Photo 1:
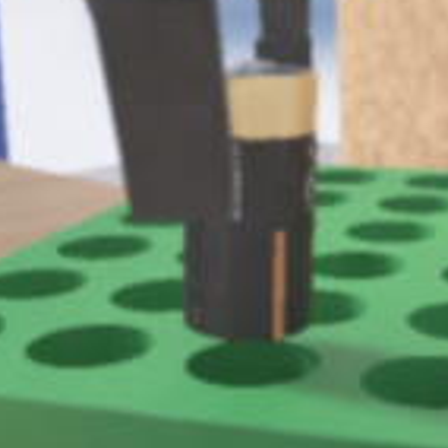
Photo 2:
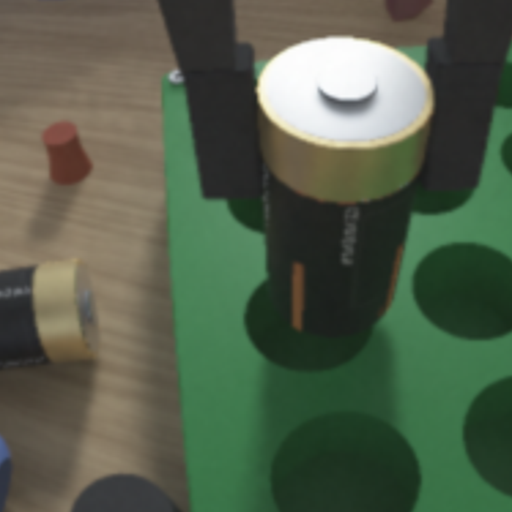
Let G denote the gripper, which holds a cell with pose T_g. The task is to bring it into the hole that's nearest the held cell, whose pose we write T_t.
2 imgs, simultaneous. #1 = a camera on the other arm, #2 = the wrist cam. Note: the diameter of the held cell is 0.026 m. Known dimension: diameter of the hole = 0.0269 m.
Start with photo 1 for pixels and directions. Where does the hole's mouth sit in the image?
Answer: (252, 361)
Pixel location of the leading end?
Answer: (248, 320)
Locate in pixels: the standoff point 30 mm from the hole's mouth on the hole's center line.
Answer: (247, 212)
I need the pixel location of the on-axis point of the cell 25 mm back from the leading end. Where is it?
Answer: (249, 198)
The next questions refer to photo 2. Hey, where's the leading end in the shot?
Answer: (331, 283)
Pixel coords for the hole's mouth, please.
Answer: (309, 316)
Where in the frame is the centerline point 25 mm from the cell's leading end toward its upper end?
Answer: (338, 200)
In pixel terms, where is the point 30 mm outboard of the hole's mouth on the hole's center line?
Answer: (310, 217)
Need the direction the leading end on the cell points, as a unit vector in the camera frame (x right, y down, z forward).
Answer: [0.01, 0.68, 0.74]
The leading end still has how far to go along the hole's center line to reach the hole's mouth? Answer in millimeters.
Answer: 6.6 mm
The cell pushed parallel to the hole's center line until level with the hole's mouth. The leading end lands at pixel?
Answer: (330, 301)
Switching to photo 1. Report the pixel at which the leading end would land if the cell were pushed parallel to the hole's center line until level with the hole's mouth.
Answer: (249, 352)
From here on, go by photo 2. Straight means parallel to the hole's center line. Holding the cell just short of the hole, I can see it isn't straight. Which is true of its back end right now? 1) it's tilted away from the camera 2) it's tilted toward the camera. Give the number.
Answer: 2
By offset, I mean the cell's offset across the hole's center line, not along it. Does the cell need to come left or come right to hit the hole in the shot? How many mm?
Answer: Left, 4.3 mm
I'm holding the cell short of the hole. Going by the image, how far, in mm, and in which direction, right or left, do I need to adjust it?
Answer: 4.3 mm, left
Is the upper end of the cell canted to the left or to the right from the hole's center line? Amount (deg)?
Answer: 1.0° right
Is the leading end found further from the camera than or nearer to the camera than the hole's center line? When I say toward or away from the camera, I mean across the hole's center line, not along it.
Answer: further
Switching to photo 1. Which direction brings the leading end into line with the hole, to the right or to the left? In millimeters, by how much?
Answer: 0.7 mm right
